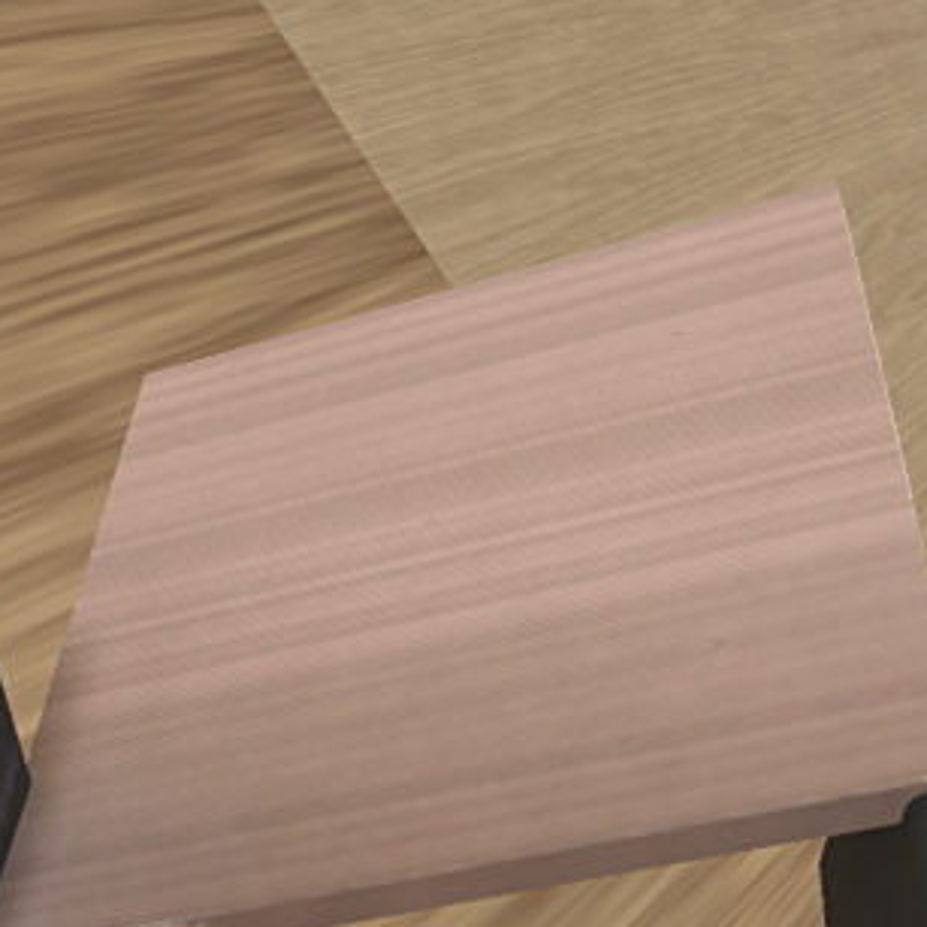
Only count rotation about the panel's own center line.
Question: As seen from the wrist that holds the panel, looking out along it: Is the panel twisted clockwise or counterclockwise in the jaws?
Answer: counterclockwise
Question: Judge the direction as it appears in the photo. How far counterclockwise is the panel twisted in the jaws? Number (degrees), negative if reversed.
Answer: 22
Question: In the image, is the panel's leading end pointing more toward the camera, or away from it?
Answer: away
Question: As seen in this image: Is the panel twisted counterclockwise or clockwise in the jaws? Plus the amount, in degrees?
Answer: 22° counterclockwise
